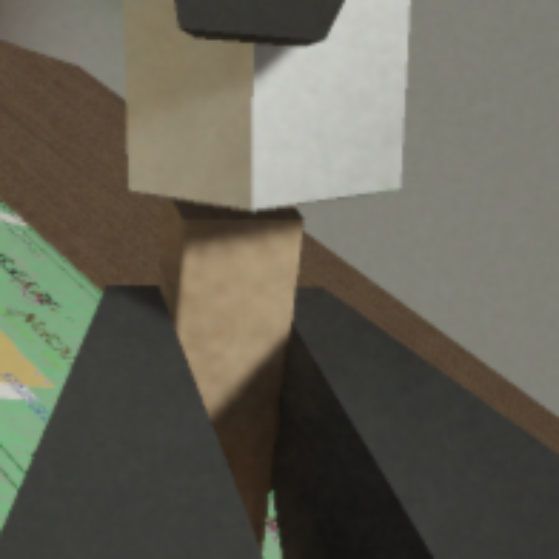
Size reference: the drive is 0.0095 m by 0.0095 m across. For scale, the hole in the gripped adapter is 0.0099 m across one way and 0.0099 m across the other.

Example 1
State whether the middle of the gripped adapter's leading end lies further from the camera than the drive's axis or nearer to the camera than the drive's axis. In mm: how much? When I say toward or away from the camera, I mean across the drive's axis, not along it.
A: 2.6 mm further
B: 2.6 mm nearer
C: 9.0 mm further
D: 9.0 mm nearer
B
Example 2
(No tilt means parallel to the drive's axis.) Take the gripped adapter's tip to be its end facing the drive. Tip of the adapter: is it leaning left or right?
Right.
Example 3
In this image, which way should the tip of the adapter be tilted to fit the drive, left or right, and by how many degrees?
Left, 5 degrees
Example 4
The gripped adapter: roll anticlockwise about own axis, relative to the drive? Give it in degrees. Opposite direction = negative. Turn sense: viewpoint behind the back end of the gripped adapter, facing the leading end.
-18
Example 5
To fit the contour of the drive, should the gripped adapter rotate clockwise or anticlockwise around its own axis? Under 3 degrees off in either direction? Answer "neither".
anticlockwise
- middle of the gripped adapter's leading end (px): [266, 174]
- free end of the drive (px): [232, 202]
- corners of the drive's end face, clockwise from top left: [164, 187], [277, 187], [306, 220], [183, 219]
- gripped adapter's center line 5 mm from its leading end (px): [267, 110]
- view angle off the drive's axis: 74 degrees
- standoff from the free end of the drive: 3.2 mm
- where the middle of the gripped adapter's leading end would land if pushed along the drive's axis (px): [262, 213]
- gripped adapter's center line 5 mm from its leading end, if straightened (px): [273, 110]
